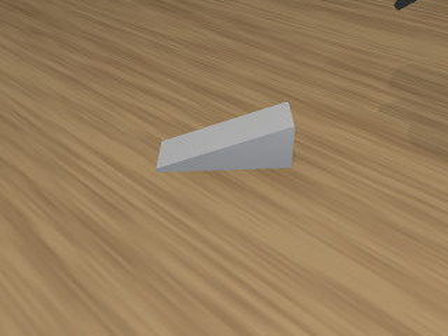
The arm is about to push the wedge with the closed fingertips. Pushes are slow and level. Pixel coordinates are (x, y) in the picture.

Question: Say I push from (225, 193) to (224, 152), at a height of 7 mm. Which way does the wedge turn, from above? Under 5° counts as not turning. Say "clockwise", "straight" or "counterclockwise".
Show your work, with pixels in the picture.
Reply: In the picture, it goes mostly up.
The center of mass is at (242, 142).
The push's line passes left of the center of mass.
Pushing up, left of the center of mass, turns it clockwise.
Answer: clockwise
